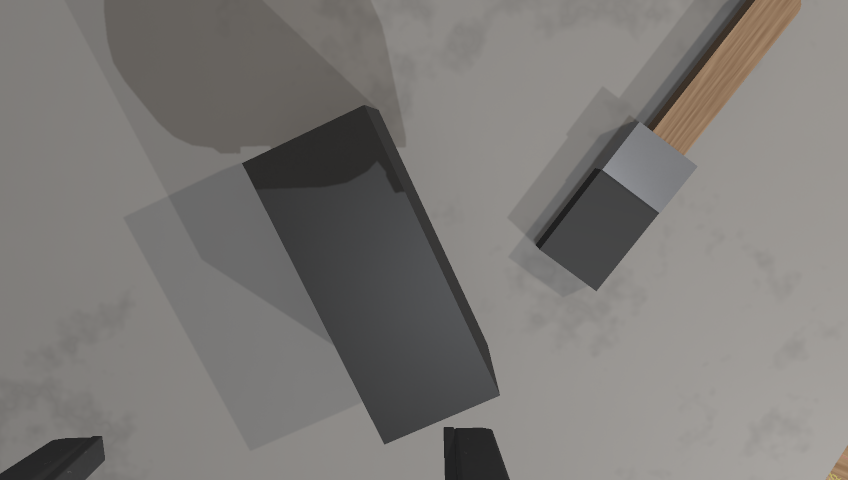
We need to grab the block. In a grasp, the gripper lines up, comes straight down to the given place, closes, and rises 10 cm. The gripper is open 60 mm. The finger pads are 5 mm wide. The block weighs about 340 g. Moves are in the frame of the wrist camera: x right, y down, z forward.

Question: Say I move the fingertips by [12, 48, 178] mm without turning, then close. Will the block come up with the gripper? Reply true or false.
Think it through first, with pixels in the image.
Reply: Open fingertips: [325, 424] and [457, 421]
Their height above the table: 27 mm
Way in: clear.
Between the pads: nothing. They close 5 mm to the side of it.
Answer: false
